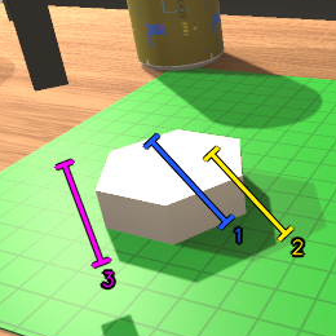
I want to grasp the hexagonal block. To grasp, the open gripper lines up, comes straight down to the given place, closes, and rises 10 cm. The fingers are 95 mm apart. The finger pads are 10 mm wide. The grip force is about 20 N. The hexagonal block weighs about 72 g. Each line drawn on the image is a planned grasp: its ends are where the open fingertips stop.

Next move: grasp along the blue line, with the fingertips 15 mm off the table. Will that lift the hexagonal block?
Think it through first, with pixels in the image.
Open fingertips: [151, 141] and [226, 222]
Way in: clear.
The fingers overlap it by 6 mm from their tips.
Width at the pads: 67 mm
Once gripped, the pads press on it head-on.
Weight: about 72 g
Center of mass: [175, 181], 3 mm horizontally from the middle of where it's gripped
The pads can hold that.
Answer: Yes
